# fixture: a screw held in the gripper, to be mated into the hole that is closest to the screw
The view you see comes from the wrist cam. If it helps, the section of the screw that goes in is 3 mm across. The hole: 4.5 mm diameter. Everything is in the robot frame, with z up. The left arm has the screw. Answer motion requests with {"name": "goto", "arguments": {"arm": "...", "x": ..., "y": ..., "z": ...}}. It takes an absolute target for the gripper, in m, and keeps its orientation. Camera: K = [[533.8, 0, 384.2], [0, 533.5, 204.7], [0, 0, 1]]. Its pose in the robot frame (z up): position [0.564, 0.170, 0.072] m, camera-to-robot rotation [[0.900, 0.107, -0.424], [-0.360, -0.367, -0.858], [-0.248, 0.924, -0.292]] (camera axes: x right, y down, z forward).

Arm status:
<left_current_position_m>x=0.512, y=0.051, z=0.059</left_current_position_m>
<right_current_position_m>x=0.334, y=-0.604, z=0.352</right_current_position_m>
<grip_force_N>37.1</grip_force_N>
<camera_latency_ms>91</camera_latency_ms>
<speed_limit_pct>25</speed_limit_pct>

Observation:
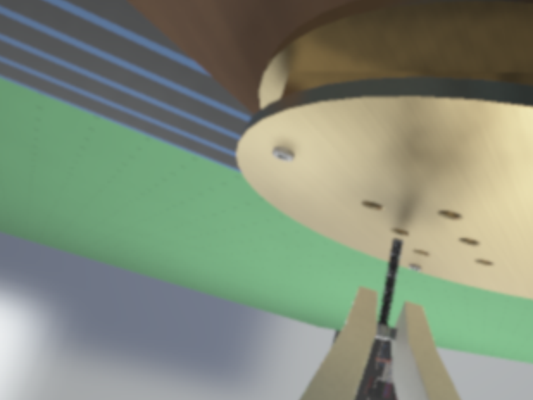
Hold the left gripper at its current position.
{"name": "goto", "arguments": {"arm": "left", "x": 0.512, "y": 0.051, "z": 0.059}}
